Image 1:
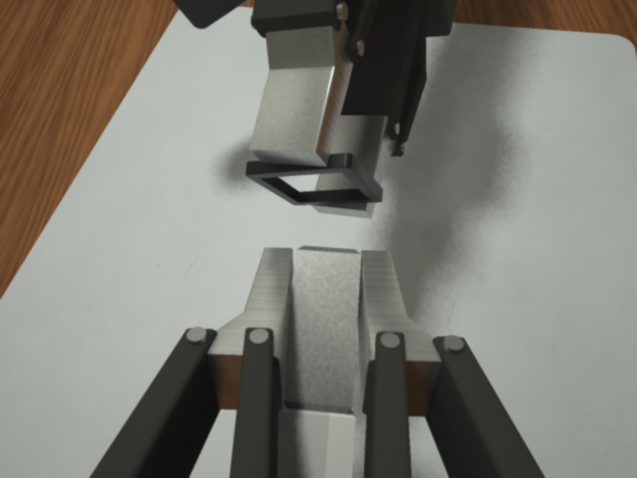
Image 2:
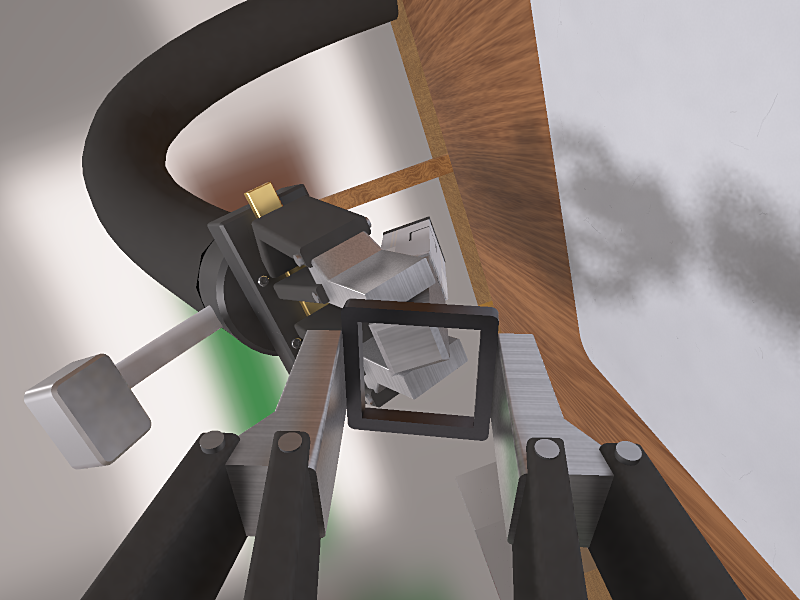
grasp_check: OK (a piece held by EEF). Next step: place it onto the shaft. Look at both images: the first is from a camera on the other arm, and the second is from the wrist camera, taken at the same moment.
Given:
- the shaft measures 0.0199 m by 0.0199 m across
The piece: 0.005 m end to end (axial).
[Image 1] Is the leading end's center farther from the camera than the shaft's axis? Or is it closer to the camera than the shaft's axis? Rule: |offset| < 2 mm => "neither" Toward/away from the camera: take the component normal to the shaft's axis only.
Farther
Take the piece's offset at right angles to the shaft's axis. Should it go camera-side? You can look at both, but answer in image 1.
Yes.
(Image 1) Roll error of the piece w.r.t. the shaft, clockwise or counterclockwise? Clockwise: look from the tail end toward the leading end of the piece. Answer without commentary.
Clockwise
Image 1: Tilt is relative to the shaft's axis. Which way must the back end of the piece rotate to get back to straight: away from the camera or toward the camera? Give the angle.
Away from the camera, 6°
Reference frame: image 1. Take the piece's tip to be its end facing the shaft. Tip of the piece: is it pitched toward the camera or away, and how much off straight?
Away, 6°
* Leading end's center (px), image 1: (317, 189)
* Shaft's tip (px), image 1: (329, 254)
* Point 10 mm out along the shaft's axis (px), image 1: (332, 225)
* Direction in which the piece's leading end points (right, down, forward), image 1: [-0.08, 0.98, -0.19]
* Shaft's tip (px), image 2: (409, 345)
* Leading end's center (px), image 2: (419, 366)
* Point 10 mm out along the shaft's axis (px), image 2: (408, 362)
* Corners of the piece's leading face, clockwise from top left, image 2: (344, 297), (499, 306), (488, 429), (351, 417)
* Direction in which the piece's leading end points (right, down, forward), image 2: [0.14, -0.46, 0.88]
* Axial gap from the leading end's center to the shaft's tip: 0.025 m
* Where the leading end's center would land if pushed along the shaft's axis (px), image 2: (420, 322)
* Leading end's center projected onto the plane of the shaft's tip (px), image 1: (311, 257)
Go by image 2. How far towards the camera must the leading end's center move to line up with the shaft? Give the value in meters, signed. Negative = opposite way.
-0.008
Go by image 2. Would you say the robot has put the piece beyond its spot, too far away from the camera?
No
